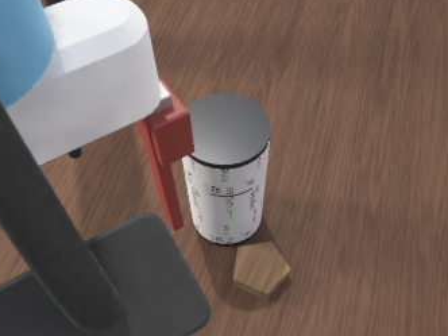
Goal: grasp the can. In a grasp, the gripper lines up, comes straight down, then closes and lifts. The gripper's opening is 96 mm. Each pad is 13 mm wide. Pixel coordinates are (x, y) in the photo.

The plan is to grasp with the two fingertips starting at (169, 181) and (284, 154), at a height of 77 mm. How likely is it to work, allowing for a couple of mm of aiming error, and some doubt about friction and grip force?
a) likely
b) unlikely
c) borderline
a
